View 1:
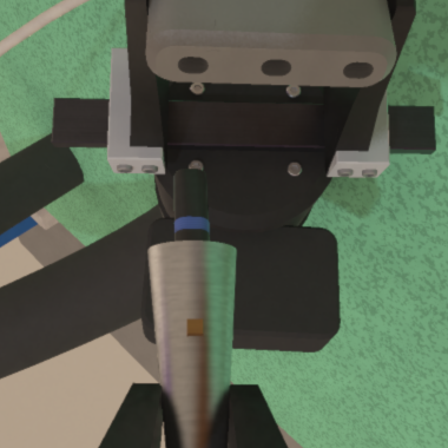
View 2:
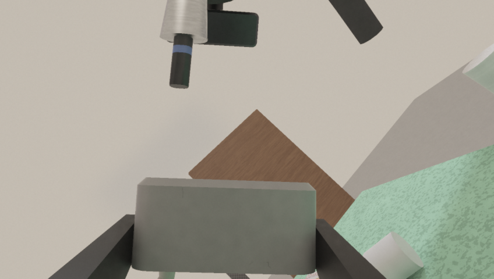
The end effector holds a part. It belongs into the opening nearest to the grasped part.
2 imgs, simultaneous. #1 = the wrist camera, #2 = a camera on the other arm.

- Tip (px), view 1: (190, 175)
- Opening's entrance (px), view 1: (193, 65)
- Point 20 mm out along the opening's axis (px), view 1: (191, 140)
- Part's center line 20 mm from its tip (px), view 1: (192, 271)
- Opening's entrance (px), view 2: (172, 178)
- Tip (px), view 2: (178, 86)
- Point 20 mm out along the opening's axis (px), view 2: (176, 113)
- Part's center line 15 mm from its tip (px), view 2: (183, 41)
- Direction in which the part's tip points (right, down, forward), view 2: [-0.07, 0.99, -0.12]
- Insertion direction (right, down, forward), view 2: [-0.03, 0.99, -0.12]
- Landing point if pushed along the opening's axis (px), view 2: (173, 178)
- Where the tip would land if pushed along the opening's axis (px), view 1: (193, 61)

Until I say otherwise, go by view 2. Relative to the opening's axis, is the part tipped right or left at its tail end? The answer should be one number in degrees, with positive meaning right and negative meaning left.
2

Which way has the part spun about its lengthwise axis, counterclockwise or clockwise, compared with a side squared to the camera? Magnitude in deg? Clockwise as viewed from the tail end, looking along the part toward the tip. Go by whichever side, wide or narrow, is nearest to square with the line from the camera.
13° clockwise

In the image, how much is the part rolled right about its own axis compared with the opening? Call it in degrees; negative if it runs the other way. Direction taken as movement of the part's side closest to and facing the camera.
-2

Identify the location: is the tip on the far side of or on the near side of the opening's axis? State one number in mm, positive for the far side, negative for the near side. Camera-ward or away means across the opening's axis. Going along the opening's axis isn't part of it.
1.2

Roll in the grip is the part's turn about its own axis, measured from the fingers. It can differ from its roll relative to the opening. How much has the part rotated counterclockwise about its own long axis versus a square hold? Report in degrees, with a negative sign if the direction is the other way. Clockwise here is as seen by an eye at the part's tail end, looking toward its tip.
-2
